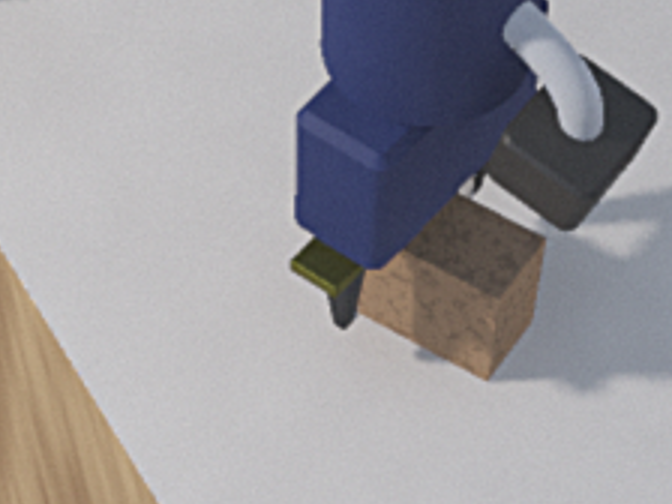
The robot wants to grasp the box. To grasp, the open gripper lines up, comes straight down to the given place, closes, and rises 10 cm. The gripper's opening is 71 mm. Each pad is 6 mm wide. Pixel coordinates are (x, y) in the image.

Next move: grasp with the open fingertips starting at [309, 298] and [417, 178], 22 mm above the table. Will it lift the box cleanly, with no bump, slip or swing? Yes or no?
Yes
